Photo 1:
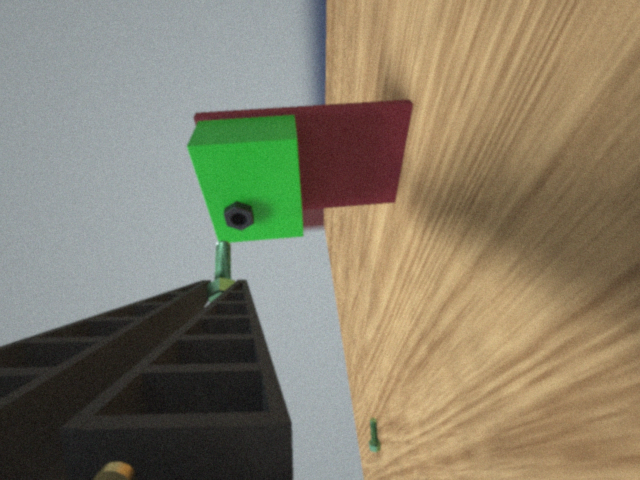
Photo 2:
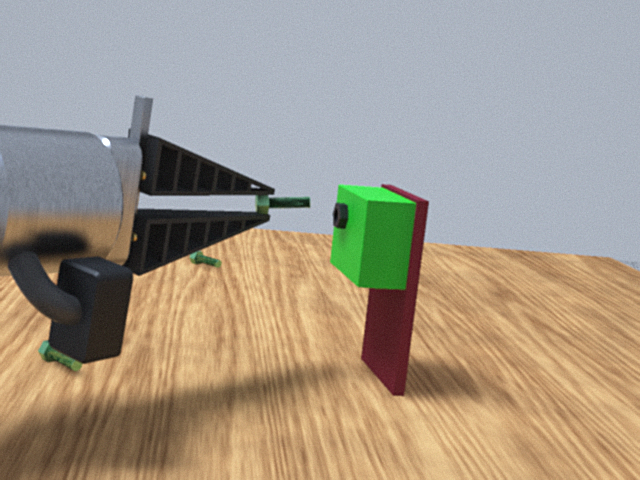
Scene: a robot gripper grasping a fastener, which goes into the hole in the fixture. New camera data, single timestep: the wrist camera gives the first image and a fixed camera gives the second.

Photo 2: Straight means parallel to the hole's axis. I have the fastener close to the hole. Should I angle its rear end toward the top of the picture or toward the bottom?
Top

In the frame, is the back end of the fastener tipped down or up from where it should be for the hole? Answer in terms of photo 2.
down

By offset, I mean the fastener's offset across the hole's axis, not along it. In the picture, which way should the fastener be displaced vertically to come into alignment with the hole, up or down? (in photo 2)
Down

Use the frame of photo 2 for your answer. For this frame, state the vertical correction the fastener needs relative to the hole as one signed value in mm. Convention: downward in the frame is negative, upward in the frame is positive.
-7.3 mm

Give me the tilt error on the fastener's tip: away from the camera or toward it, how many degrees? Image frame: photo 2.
Toward the camera, 4°

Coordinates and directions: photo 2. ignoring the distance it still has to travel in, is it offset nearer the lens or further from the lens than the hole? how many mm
further from the lens, 1.4 mm
